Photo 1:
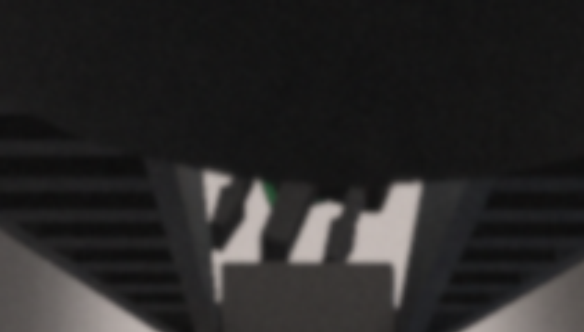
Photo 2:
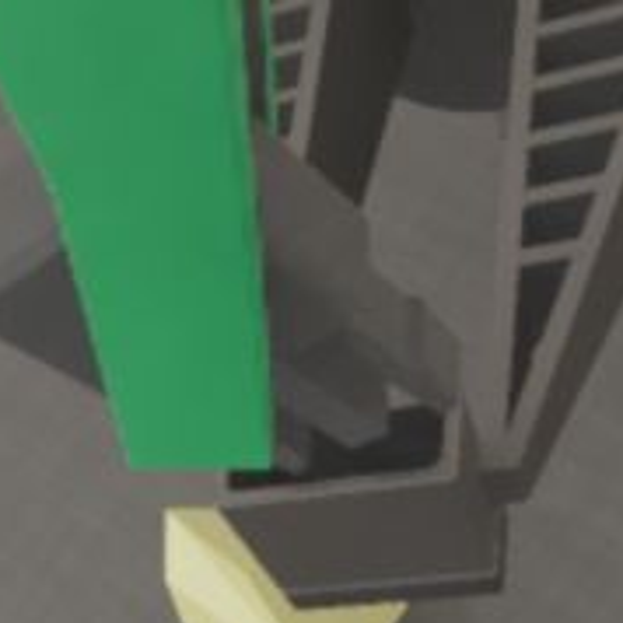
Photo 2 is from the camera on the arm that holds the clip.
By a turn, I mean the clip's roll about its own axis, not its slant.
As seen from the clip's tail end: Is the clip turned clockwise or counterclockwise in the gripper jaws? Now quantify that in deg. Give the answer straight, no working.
10 deg clockwise
